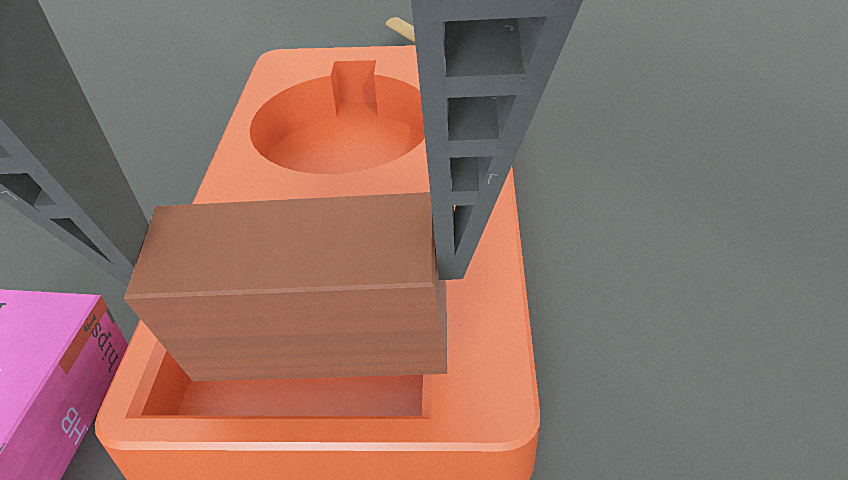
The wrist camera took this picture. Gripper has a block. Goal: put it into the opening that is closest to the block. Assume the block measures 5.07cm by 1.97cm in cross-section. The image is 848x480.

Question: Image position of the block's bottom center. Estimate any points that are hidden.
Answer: (323, 334)
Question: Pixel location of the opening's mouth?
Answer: (289, 356)
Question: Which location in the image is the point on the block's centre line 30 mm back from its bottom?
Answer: (286, 248)
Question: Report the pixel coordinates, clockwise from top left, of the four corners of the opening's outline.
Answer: (177, 310), (425, 308), (421, 410), (137, 410)
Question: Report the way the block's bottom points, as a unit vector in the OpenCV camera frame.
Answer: [0.09, 0.60, 0.79]
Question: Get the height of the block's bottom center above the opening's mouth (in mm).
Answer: 9.4 mm
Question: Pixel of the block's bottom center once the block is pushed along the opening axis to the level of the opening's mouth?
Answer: (330, 362)
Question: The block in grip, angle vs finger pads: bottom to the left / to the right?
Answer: Right
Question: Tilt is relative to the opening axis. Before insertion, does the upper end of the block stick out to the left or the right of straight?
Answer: left
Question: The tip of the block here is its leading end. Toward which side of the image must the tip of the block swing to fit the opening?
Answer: Left
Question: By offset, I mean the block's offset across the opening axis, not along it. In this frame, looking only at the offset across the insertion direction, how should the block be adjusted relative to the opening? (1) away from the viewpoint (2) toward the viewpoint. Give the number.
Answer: 1
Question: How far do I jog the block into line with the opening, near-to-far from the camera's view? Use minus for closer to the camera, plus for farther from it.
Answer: +4.8 mm
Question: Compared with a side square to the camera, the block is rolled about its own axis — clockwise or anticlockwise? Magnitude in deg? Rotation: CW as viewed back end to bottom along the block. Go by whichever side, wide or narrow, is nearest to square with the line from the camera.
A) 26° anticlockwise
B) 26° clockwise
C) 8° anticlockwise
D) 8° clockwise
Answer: B
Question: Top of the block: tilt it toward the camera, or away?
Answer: Away
